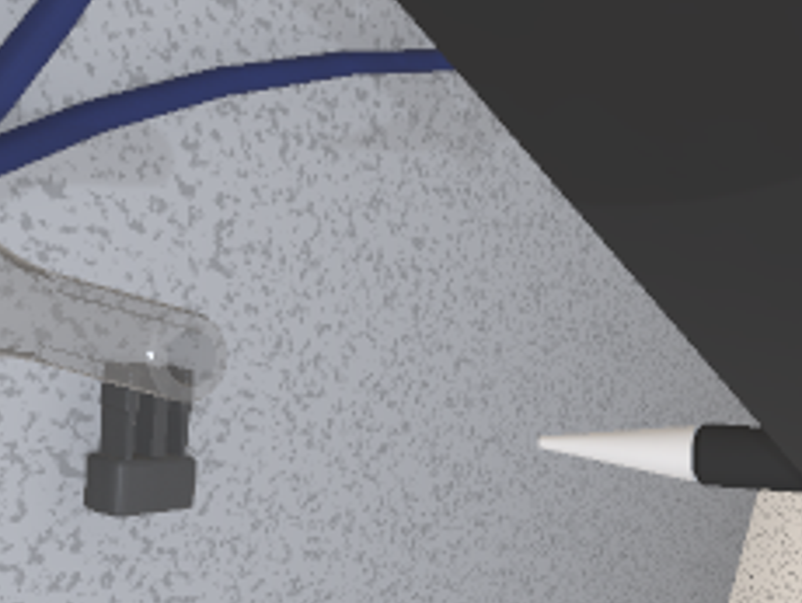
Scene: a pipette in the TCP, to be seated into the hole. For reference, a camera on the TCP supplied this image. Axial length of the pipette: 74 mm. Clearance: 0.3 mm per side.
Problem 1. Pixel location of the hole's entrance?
(192, 358)
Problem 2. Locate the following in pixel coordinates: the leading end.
(540, 442)
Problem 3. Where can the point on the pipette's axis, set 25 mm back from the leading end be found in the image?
(760, 458)
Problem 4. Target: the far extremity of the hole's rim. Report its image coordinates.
(215, 364)
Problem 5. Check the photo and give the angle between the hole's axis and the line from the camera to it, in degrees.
49°
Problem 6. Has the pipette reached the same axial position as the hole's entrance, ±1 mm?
no
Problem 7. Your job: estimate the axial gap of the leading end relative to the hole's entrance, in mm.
47.0 mm
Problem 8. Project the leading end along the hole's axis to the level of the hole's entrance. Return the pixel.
(142, 331)
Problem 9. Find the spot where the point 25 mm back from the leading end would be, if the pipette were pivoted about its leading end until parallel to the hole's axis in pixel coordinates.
(750, 500)
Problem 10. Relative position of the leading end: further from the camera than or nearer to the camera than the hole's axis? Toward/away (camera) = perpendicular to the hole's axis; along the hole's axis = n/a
nearer
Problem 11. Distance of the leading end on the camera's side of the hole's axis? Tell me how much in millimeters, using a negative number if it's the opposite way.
7.2
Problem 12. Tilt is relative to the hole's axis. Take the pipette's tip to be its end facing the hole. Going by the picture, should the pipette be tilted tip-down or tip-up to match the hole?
tip-up
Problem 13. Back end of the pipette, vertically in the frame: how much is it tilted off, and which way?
12°, up
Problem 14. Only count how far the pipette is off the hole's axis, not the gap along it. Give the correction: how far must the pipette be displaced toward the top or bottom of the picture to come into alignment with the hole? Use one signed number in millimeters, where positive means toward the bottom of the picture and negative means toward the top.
+1.5 mm
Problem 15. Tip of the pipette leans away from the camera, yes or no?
No
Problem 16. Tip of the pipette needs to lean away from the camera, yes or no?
Yes
